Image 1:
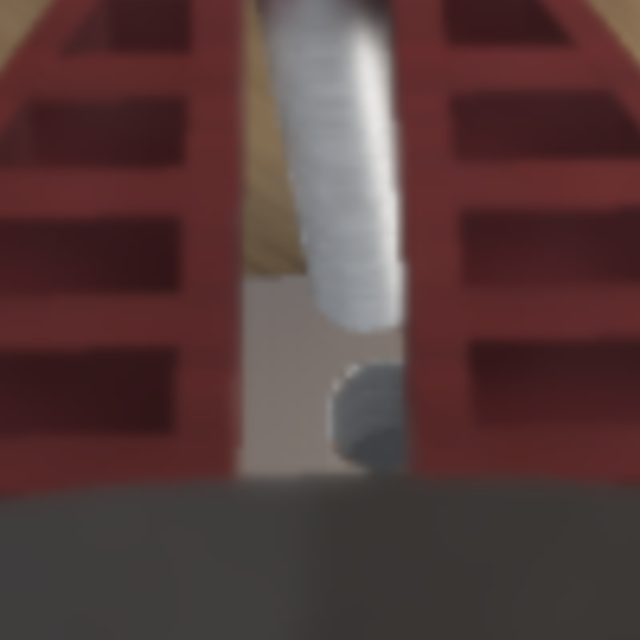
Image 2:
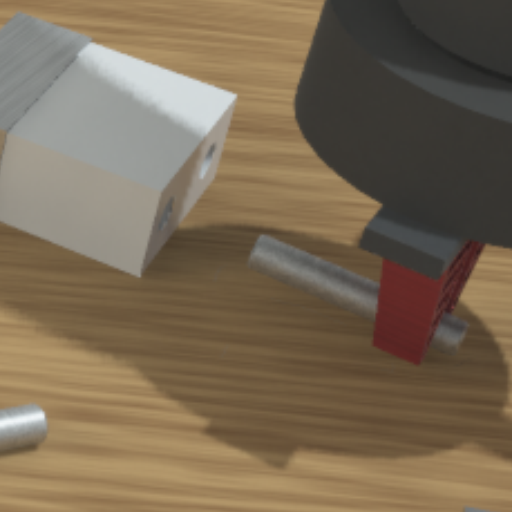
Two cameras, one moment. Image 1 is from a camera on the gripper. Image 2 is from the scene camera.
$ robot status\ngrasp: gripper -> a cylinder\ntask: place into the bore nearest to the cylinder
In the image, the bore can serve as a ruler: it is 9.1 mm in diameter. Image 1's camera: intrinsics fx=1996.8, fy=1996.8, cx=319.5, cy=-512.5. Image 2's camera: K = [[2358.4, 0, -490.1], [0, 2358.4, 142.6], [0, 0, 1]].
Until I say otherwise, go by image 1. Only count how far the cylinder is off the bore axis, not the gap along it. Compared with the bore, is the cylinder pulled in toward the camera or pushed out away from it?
Pushed out
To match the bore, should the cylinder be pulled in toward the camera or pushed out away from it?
Pulled in
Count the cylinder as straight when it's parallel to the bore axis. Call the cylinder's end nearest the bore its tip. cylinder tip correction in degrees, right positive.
-2
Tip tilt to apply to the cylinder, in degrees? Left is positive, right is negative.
+2°
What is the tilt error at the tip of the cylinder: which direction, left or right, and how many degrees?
Right, 2°
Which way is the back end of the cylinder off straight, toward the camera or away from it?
Away from the camera, by 4°.
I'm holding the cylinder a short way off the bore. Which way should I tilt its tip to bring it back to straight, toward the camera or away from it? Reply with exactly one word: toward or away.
away
